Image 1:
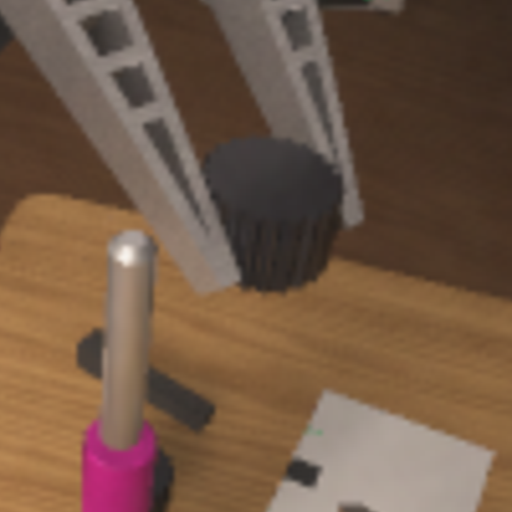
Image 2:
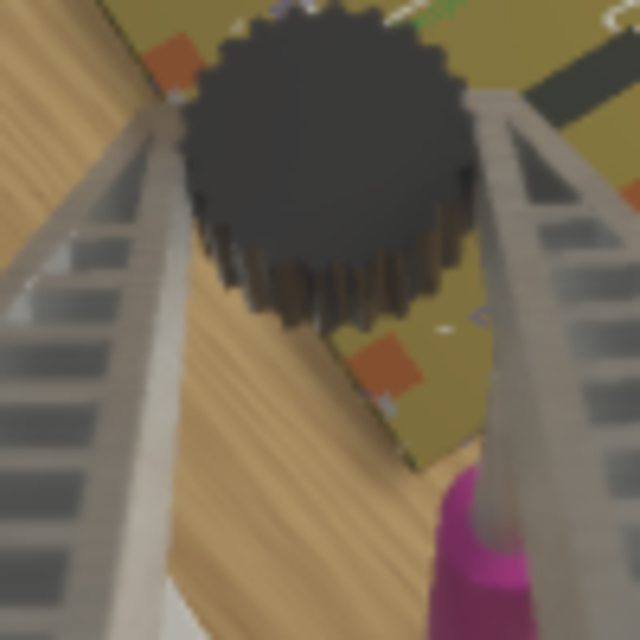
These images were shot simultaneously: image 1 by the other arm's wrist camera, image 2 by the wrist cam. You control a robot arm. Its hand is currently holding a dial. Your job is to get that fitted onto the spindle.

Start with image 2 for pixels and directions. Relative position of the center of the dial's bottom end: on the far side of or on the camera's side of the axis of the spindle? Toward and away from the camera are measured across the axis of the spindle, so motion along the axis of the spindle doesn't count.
Far side

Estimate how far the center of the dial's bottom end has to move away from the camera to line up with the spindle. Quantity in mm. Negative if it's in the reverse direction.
-11.4
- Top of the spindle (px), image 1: [133, 239]
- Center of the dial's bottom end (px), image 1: [261, 247]
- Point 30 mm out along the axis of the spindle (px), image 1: [142, 92]
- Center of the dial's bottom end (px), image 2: [335, 205]
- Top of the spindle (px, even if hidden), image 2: [546, 348]
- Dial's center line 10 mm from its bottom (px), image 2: [329, 157]
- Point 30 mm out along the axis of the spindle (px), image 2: [575, 205]
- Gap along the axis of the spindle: 0.5 mm
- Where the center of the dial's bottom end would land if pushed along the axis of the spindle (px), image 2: [335, 207]
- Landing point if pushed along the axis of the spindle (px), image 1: [260, 249]

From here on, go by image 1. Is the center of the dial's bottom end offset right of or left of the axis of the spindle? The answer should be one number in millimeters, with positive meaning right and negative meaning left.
21.5

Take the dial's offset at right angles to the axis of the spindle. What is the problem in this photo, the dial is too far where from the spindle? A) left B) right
B
